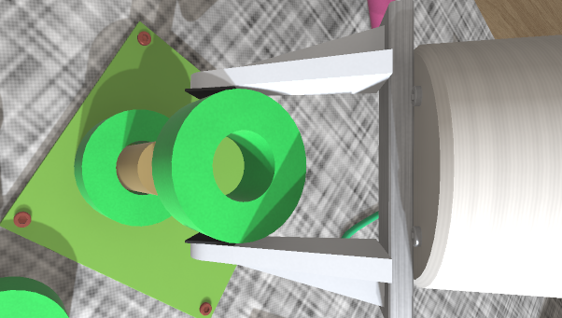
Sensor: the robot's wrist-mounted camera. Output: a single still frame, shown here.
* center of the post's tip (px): (164,168)
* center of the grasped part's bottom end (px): (217,165)
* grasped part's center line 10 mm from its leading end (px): (231,165)
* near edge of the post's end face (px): (137,168)
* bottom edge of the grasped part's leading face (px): (216,232)
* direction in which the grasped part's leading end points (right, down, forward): [-0.45, -0.01, 0.89]
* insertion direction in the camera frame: [-0.49, 0.00, 0.87]
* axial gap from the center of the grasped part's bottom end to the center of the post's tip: 7.4 mm
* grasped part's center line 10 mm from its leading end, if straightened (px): (232,165)
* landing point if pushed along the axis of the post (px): (206,165)
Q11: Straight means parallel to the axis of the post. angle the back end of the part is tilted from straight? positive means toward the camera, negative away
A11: +3°
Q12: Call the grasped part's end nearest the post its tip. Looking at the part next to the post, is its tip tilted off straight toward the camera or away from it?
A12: Its tip is tilted off away from the camera.
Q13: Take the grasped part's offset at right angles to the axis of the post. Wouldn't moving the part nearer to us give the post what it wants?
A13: Yes
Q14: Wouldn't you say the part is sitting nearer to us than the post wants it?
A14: No
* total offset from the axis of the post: 15.5 mm
